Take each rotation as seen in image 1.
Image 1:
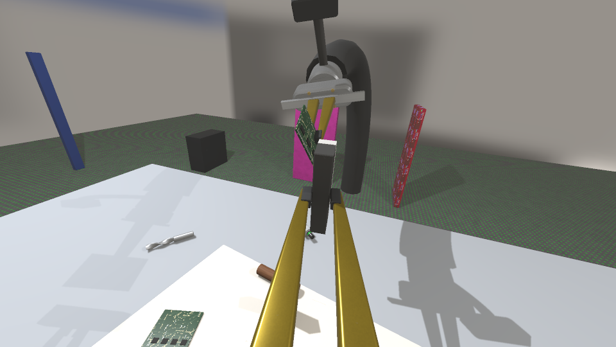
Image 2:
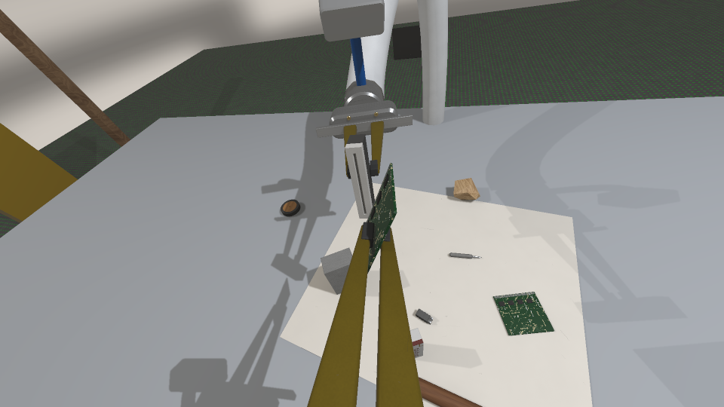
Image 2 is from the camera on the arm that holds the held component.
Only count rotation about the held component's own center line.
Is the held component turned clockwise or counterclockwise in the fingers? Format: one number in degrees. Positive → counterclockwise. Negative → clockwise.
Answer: 14
